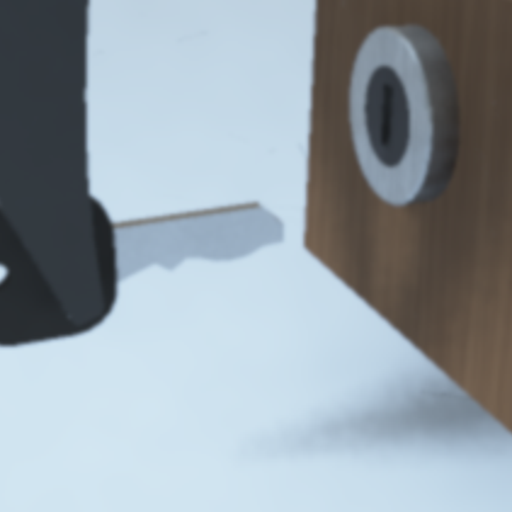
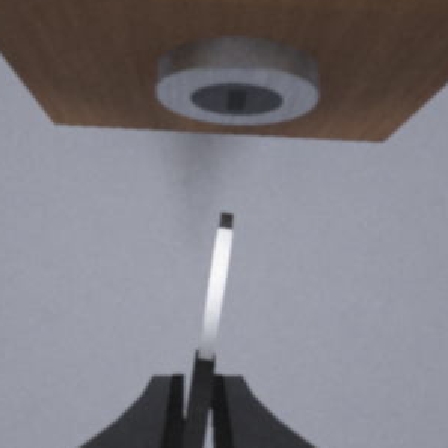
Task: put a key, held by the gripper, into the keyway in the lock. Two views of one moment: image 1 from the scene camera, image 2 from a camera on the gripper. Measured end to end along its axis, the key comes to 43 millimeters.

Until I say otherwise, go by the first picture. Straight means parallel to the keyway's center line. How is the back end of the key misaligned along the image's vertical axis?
Tilted down
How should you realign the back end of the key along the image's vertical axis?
Tilt it up
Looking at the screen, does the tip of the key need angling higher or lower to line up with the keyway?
Lower
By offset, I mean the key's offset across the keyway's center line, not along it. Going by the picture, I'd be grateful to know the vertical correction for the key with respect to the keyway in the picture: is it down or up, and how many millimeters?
Up, 14.3 mm
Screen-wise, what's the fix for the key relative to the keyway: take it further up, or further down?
Take it further up on the screen.
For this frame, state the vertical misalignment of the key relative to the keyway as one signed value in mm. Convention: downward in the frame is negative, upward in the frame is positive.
-14.3 mm
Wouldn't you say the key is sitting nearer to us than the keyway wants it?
No
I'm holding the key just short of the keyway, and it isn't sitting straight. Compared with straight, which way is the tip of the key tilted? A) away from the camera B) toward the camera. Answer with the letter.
B
